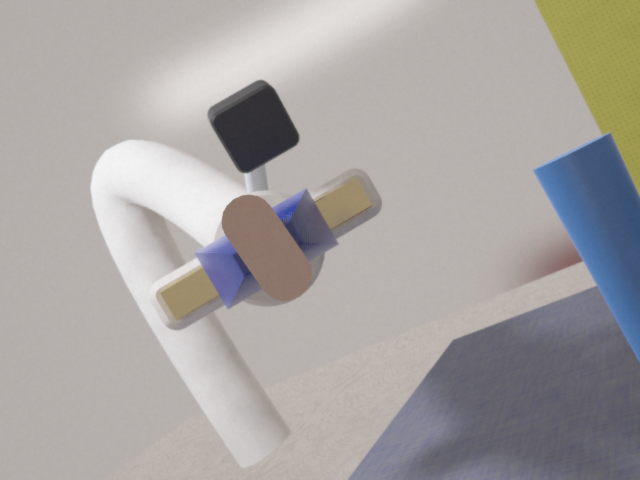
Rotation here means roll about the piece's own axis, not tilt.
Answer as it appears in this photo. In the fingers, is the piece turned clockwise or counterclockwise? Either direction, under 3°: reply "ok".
Counterclockwise

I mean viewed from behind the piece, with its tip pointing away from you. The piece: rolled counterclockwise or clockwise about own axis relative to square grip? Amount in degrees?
Clockwise, 4°

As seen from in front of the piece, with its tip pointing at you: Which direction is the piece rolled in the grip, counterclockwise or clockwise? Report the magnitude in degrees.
Counterclockwise, 4°
